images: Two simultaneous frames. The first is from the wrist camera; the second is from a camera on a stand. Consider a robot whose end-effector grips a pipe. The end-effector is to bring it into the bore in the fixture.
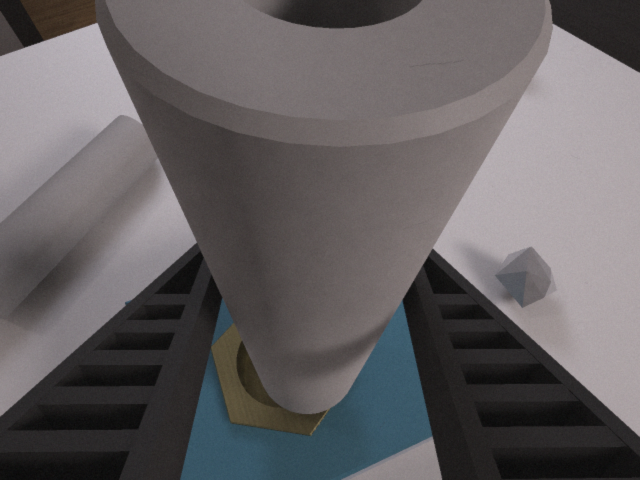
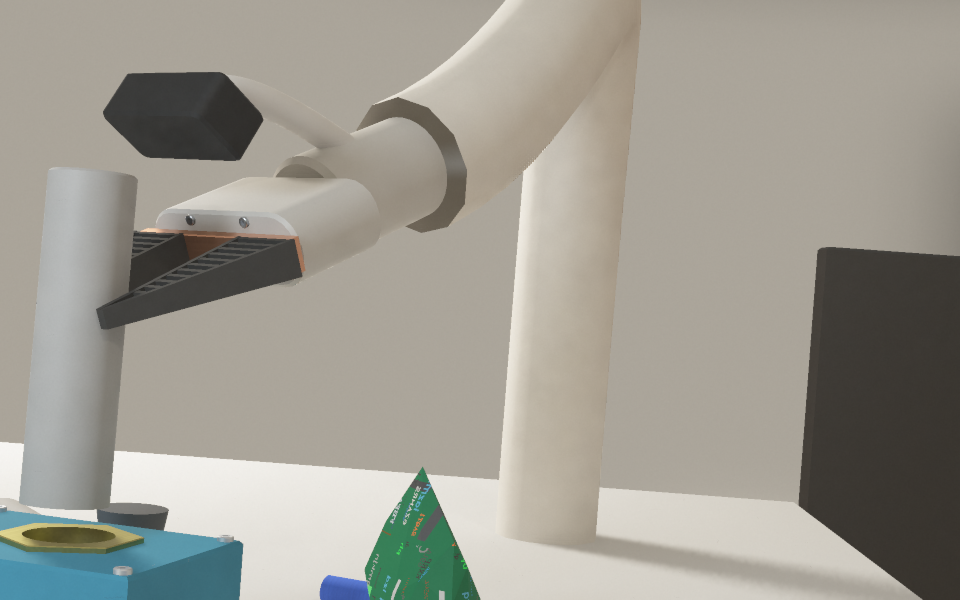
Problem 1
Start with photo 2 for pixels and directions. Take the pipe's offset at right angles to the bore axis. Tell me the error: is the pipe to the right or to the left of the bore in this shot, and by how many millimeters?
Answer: To the left, 2.5 millimeters

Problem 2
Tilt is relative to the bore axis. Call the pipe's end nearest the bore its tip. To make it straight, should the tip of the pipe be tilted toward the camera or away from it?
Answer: The tip should be tilted 2° away from the camera.

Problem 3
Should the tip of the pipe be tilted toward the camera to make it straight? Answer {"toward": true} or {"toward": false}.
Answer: {"toward": false}

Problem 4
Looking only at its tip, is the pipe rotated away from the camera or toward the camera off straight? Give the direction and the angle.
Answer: Toward the camera, 2°

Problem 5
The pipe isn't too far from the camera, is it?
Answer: Yes, it is.
